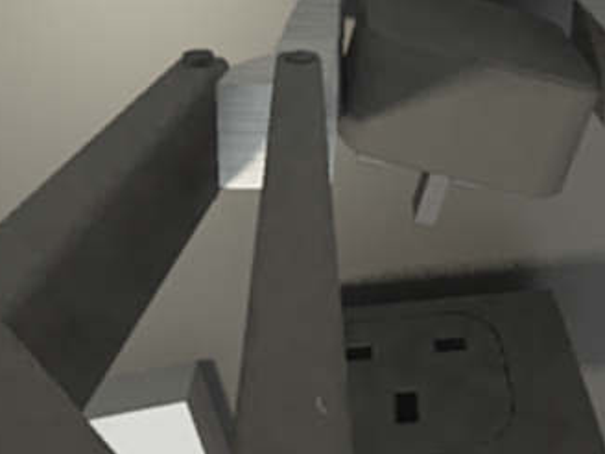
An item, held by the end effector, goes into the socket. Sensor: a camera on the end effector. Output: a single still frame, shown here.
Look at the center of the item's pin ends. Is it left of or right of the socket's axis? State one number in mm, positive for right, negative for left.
7
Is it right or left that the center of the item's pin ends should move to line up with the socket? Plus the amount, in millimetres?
Left, 7 mm
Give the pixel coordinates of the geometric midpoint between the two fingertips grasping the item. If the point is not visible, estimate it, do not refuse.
(458, 33)
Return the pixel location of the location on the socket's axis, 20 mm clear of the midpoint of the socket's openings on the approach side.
(397, 303)
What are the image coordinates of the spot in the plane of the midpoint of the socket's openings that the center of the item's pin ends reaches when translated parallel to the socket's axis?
(433, 360)
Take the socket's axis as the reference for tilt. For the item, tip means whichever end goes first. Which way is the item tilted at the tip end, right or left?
Left
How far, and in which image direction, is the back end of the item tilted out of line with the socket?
21° to the right
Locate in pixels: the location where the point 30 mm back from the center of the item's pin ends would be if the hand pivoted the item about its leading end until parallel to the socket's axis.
(407, 64)
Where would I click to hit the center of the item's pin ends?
(419, 195)
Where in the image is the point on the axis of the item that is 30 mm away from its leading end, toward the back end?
(462, 68)
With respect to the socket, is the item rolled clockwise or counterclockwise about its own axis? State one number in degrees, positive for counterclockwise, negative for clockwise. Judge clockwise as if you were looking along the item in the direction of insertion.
0
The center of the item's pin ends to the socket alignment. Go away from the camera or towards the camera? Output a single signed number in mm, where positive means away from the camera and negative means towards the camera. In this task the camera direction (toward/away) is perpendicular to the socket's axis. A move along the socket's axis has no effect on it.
-5
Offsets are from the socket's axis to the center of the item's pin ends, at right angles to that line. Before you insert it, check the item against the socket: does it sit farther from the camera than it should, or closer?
Farther
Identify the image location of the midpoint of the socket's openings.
(404, 378)
